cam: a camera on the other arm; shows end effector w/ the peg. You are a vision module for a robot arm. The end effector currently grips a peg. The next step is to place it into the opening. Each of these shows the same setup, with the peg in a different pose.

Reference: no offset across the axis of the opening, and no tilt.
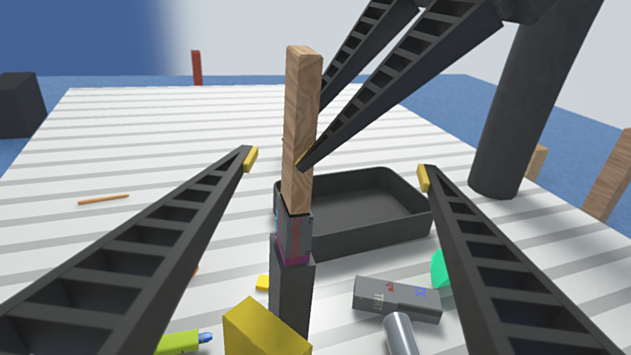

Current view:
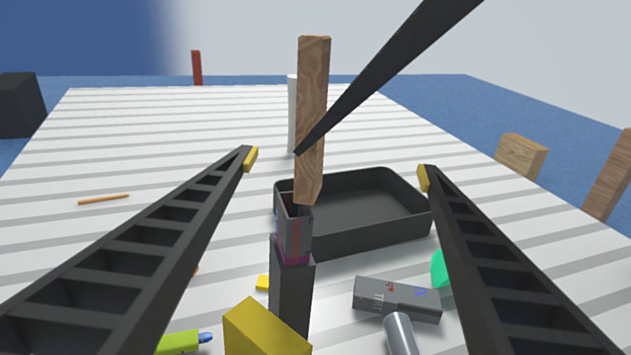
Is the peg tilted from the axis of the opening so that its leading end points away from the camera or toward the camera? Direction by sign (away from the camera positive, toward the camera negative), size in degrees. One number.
-6
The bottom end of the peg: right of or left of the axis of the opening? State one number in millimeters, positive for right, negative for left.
8.0
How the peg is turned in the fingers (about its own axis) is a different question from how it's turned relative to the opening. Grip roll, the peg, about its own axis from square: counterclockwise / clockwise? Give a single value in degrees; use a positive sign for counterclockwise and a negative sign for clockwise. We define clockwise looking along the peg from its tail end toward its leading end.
0
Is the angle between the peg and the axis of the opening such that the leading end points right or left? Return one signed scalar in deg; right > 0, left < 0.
2
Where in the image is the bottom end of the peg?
[308, 195]
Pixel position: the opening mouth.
[294, 203]
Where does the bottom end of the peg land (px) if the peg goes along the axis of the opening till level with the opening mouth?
[307, 205]
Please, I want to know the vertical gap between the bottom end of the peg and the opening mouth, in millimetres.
7.1

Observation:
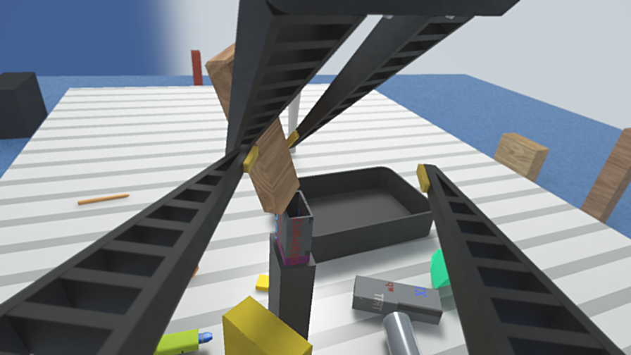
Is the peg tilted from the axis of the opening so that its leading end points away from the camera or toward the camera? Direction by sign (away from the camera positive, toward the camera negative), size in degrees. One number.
8
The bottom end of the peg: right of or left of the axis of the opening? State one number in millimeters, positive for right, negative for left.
-7.1
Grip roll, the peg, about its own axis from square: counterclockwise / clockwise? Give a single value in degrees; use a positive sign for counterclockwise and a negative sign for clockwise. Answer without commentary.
24
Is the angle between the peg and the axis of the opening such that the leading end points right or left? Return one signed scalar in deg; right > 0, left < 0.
17
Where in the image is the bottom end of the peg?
[283, 199]
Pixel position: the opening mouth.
[294, 203]
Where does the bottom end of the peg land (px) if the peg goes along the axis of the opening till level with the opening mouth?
[282, 206]
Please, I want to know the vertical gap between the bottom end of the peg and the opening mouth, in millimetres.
5.0
